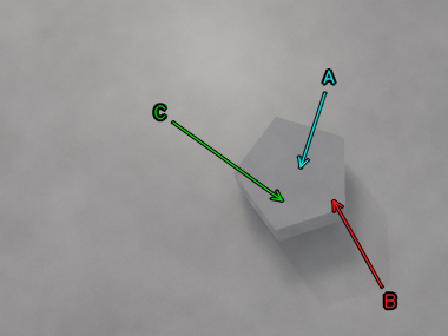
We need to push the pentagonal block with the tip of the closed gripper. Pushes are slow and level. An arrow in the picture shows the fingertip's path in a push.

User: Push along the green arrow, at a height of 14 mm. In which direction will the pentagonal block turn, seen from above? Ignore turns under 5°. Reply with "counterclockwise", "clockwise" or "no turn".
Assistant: counterclockwise
